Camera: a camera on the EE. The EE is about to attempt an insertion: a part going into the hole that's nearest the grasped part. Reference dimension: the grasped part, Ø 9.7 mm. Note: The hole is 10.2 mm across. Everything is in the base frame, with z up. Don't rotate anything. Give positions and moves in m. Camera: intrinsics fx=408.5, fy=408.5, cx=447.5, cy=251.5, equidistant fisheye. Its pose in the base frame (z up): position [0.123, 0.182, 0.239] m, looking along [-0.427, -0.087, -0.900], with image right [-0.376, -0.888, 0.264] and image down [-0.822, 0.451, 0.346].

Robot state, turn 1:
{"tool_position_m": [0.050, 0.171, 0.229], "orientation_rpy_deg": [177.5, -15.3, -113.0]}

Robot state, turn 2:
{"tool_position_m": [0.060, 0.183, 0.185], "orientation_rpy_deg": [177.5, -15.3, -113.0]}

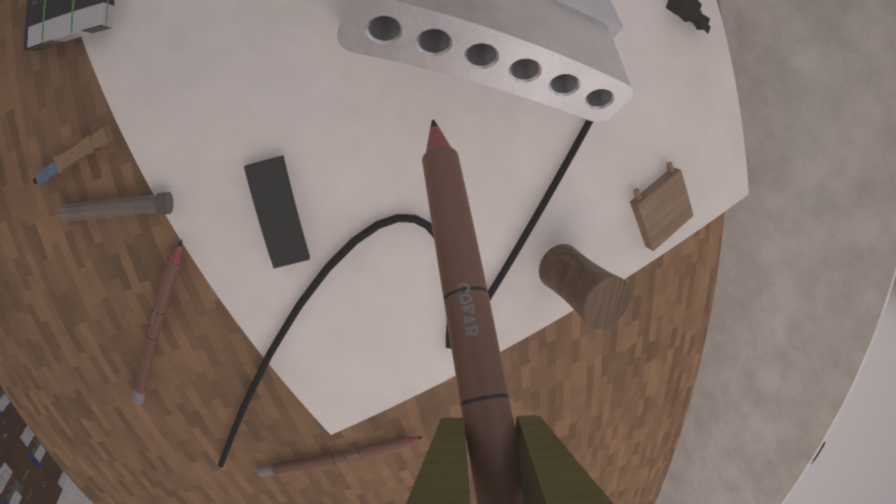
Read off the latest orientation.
[177.5, -15.3, -113.0]
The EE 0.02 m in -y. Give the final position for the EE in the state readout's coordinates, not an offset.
[0.060, 0.163, 0.185]
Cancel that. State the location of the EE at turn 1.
[0.050, 0.171, 0.229]
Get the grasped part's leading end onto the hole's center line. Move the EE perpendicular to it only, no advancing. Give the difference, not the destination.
[0.004, 0.000, 0.004]
